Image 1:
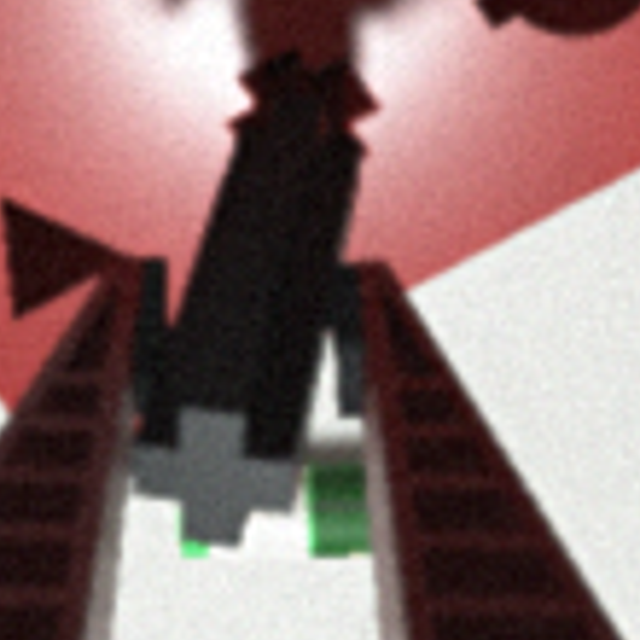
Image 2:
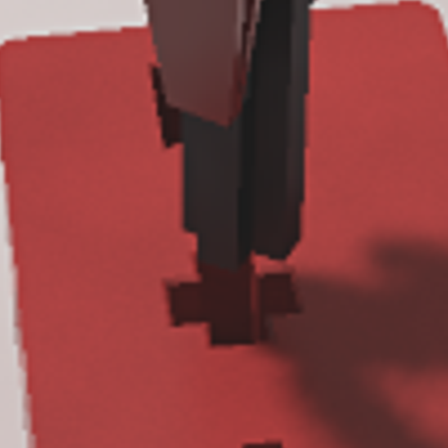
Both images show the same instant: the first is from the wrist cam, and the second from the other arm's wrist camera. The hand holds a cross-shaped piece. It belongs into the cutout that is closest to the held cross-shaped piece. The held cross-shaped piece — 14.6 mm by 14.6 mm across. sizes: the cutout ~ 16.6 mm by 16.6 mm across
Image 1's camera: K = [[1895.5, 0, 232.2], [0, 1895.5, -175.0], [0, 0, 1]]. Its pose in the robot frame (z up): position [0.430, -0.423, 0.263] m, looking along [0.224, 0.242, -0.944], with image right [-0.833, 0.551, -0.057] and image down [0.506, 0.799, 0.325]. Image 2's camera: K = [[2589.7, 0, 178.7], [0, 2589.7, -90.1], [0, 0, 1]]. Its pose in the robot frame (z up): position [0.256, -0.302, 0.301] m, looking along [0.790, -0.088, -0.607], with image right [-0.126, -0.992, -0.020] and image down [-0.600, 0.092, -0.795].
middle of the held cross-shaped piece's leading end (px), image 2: [241, 234]
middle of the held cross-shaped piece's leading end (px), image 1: [300, 151]
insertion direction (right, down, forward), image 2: [0.02, 0.79, 0.61]
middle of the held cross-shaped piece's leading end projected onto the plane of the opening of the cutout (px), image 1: [302, 105]
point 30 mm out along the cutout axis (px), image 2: [230, 125]
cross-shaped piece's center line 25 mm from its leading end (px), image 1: [267, 272]
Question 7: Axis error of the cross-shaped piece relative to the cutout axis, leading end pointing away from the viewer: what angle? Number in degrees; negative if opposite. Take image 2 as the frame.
-6
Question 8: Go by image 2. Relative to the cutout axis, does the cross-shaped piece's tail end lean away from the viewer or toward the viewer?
away
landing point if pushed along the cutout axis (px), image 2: [241, 298]
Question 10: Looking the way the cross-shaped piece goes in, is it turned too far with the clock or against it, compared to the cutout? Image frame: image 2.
With it
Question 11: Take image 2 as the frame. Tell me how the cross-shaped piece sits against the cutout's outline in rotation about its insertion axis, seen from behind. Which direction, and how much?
Clockwise, 34 degrees
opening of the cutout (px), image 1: [302, 115]
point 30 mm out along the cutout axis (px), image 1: [296, 246]
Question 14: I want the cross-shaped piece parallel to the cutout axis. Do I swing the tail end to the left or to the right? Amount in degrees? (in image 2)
2 degrees left
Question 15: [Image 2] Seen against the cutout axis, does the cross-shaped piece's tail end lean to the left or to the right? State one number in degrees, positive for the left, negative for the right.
-2
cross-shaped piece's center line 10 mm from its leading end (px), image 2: [243, 171]
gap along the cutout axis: 11.6 mm
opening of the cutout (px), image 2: [232, 295]
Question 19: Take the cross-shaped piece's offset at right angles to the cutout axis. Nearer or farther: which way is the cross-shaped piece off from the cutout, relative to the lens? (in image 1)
Nearer
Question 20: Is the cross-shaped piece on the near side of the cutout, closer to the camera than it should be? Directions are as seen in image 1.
Yes
